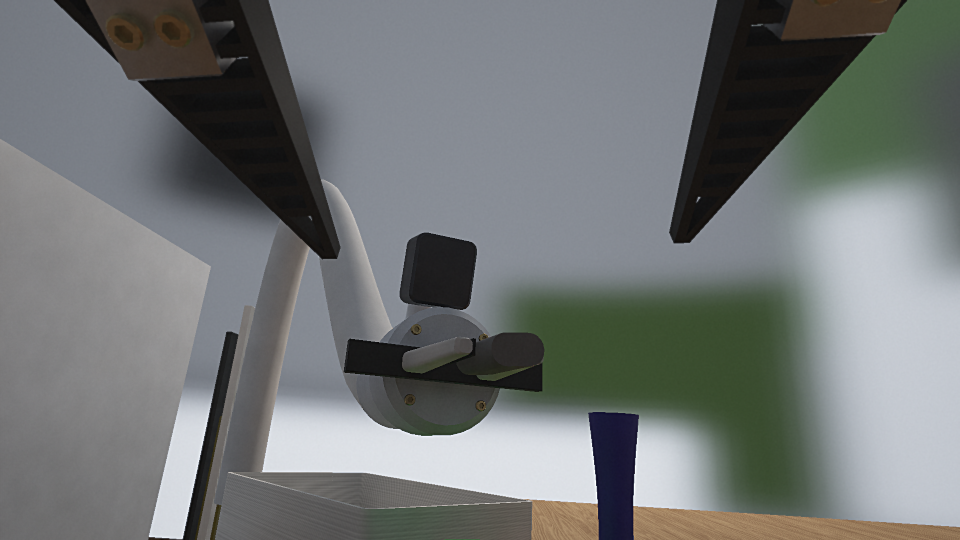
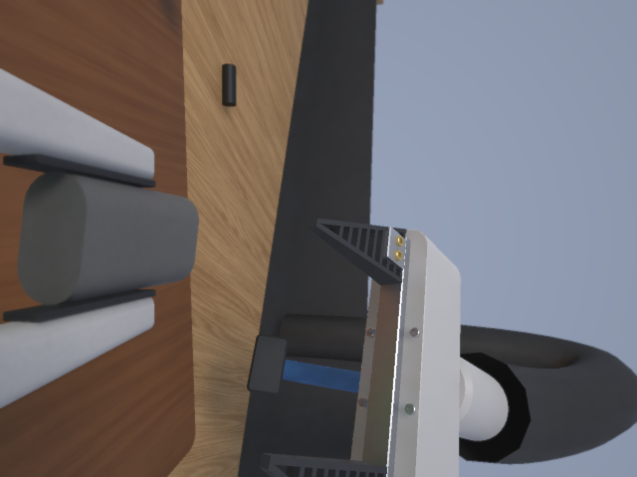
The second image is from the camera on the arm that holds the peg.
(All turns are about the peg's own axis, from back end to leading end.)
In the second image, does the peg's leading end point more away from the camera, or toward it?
away

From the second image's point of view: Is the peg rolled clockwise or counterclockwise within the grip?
clockwise

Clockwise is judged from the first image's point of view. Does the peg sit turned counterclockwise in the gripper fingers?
yes

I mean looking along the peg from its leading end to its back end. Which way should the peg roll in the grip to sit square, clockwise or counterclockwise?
clockwise
